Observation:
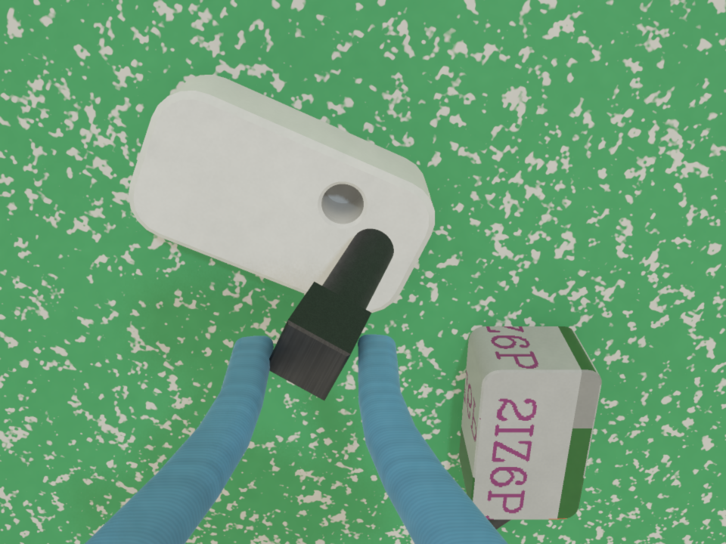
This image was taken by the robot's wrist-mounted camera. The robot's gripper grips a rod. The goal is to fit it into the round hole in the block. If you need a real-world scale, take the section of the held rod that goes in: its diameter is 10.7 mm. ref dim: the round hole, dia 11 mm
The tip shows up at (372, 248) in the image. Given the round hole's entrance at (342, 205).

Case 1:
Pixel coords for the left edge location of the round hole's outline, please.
(321, 205)
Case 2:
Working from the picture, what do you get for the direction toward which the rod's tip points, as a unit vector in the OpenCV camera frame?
[0.27, -0.46, 0.85]
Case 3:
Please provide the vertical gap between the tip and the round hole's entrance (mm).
12.9 mm
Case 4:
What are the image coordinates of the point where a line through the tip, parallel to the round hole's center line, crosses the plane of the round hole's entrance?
(371, 228)
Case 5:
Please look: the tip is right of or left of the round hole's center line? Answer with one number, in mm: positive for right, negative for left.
7.4
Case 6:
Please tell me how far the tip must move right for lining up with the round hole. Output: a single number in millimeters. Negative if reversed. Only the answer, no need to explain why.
-7.4
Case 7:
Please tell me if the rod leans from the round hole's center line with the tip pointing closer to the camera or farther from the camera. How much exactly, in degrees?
Closer, 3°
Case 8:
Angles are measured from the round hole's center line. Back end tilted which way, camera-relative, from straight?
Away from the camera.
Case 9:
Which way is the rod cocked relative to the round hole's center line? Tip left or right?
Right
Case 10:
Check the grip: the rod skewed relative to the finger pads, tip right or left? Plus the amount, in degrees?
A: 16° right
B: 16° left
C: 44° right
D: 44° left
A
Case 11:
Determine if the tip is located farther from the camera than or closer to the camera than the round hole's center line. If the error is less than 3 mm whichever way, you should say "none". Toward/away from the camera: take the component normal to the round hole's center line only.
Farther
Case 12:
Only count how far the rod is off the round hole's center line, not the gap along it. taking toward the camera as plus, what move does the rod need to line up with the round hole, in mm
+6.6 mm
